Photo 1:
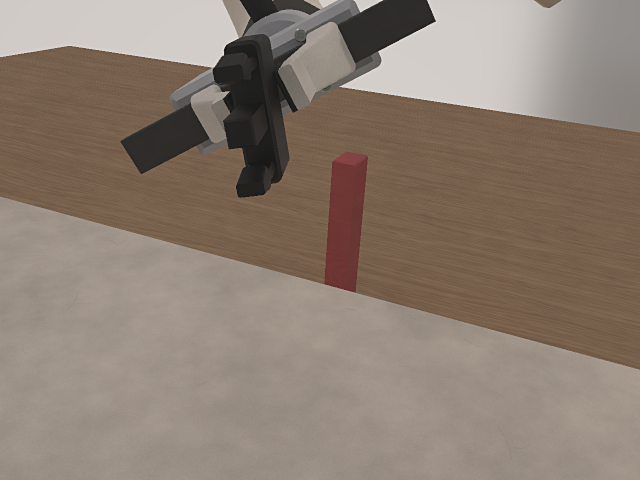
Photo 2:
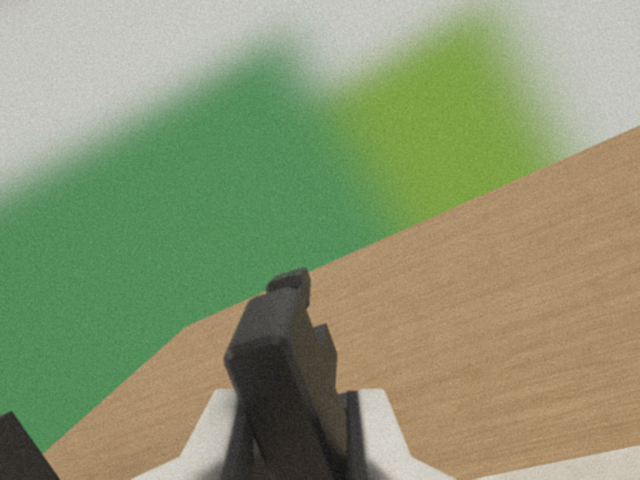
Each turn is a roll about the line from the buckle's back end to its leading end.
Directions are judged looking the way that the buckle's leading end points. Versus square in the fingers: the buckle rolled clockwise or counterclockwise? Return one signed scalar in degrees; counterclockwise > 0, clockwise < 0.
19
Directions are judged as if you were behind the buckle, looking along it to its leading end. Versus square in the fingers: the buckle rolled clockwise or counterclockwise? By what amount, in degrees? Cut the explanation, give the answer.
counterclockwise, 19°
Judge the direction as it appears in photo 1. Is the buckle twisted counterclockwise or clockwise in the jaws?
clockwise
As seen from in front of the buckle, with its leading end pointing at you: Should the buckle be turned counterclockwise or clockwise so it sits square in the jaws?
counterclockwise
